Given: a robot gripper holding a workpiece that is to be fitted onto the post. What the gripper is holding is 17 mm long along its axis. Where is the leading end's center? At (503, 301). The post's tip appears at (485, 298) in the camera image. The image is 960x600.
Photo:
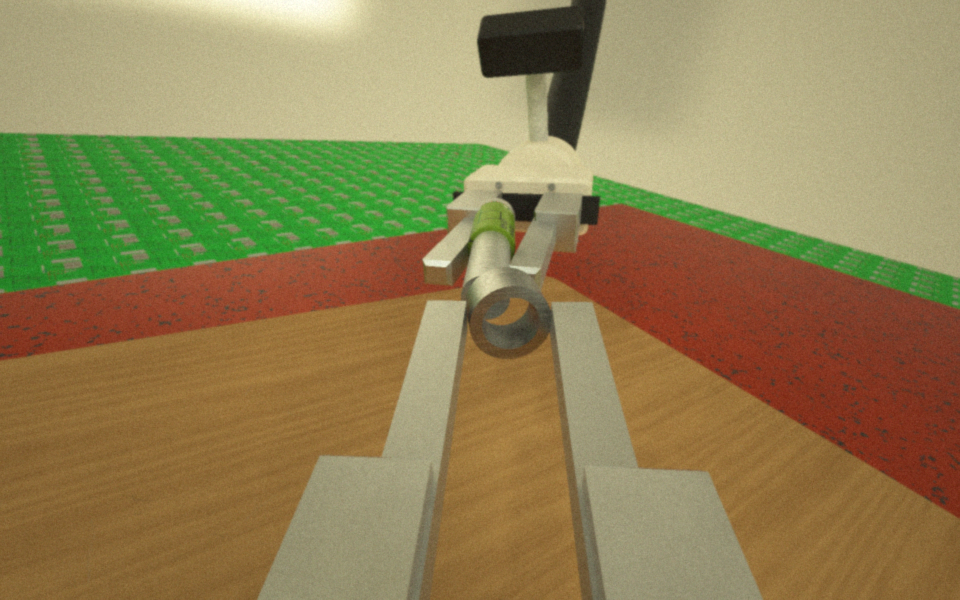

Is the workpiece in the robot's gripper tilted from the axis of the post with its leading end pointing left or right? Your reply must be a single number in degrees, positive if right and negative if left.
-10

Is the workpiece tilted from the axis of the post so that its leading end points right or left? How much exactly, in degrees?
Left, 10 deg

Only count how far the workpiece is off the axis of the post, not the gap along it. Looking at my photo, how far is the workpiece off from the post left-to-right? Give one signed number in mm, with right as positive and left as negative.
+7 mm

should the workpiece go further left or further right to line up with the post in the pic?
further left
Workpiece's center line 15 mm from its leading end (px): (510, 321)
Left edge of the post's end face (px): (460, 296)
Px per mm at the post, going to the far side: 2.4
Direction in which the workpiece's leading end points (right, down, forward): [-0.10, -0.43, 0.90]
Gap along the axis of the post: 3 mm
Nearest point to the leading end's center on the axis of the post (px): (484, 301)
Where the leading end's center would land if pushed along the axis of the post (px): (503, 298)
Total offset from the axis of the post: 7 mm
